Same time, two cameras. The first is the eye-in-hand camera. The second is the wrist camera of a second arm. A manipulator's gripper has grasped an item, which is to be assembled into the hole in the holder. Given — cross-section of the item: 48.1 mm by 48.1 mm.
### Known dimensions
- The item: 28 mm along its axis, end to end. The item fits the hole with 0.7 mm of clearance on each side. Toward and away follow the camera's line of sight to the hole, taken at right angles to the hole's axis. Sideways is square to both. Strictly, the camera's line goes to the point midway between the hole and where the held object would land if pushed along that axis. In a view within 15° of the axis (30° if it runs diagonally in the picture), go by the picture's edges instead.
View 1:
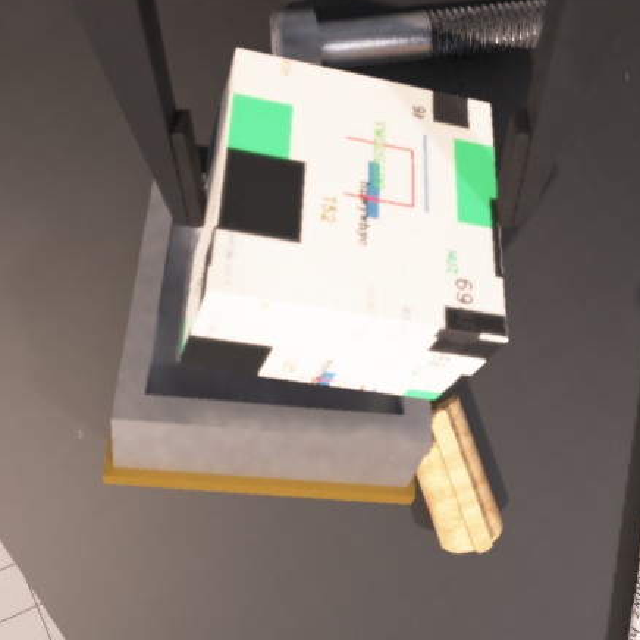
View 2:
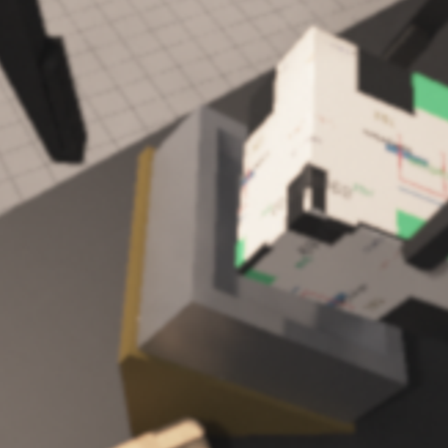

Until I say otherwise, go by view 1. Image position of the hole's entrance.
(283, 295)
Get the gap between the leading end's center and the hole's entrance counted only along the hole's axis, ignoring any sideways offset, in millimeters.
16.9 mm
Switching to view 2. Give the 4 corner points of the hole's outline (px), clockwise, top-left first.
(217, 127), (370, 201), (388, 358), (213, 288)
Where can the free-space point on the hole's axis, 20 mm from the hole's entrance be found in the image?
(352, 195)
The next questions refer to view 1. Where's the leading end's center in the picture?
(321, 264)
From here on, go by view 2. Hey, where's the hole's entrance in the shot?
(300, 240)
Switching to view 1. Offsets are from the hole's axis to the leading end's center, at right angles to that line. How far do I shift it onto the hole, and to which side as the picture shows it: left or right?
5.8 mm to the left
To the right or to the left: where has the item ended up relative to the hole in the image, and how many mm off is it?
To the right, 5.8 mm
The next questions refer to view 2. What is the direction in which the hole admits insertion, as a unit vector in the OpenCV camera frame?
[-0.60, 0.58, 0.55]
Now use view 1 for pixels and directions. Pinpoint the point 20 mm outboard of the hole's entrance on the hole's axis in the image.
(295, 238)
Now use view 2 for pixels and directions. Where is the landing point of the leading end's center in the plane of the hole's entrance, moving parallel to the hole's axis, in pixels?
(291, 253)
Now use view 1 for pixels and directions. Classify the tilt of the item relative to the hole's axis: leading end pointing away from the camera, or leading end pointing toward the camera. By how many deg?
away, 5°
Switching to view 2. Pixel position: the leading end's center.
(335, 215)
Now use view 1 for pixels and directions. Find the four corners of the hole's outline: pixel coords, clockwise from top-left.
(176, 189), (396, 214), (404, 415), (144, 394)
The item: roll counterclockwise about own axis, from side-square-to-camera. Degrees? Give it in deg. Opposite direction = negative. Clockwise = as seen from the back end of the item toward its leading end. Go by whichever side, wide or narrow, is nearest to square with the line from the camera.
23
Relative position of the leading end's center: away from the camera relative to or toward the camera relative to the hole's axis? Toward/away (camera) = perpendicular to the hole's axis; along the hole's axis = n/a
toward
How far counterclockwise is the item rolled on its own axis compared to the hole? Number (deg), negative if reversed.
0
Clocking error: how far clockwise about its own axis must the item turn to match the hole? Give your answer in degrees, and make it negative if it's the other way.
0
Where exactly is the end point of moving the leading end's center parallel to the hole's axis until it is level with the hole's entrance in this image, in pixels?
(308, 310)
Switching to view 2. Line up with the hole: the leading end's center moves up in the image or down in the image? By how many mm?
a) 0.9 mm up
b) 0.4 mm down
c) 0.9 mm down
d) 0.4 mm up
a
